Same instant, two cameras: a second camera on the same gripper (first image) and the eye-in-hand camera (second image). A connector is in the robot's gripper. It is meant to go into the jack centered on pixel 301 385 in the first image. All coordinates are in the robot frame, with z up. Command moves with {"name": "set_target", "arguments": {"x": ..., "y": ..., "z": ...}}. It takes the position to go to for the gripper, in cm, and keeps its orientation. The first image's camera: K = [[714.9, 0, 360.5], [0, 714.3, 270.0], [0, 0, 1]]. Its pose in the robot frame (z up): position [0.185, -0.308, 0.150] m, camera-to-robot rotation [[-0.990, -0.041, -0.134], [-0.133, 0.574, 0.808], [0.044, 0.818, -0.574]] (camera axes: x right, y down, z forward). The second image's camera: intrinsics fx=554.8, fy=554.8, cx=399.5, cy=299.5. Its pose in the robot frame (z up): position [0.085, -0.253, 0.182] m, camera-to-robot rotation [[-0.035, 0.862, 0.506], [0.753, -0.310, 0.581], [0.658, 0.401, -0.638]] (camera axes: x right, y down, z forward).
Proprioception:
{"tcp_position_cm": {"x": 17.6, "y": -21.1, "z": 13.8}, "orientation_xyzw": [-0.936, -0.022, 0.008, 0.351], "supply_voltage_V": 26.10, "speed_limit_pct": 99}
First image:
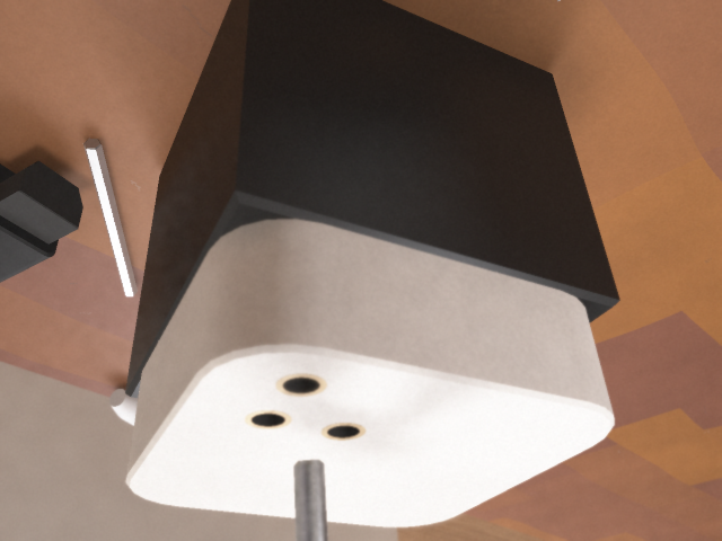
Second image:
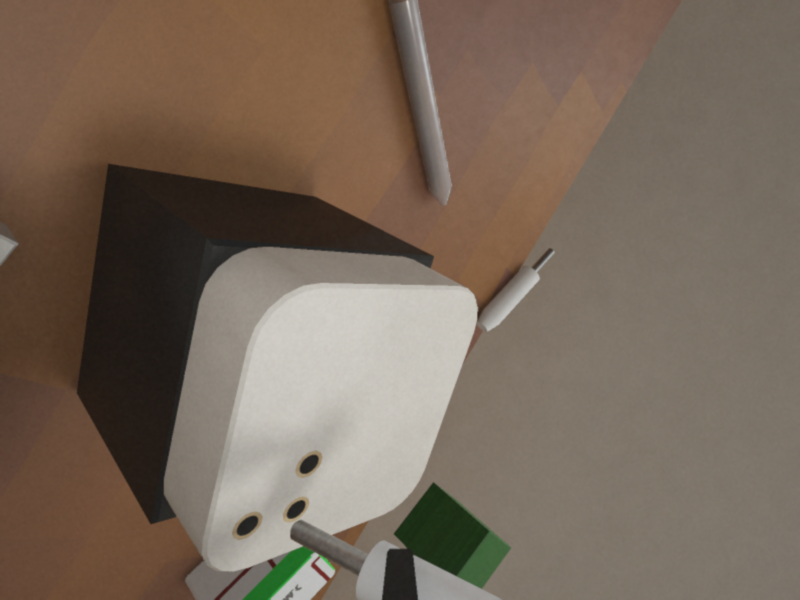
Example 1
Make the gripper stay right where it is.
{"name": "set_target", "arguments": {"x": 17.6, "y": -21.1, "z": 13.8}}
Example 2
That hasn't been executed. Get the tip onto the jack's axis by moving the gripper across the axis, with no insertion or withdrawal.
{"name": "set_target", "arguments": {"x": 17.7, "y": -21.7, "z": 13.8}}
